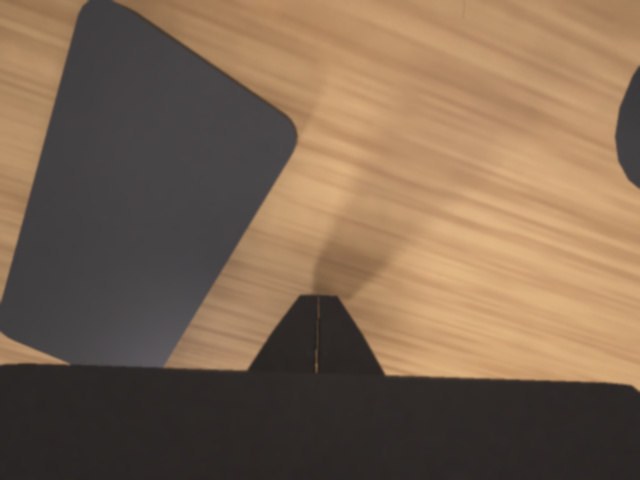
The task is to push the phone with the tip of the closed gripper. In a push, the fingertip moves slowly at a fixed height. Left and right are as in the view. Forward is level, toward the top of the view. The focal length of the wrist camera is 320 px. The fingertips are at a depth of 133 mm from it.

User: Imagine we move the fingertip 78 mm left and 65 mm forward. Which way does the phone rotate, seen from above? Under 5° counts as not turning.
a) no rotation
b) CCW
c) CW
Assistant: b

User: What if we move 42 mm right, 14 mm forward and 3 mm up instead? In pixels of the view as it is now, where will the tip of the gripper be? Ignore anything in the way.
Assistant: [427, 285]

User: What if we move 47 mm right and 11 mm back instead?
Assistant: [429, 330]

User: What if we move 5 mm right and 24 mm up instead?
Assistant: [332, 350]
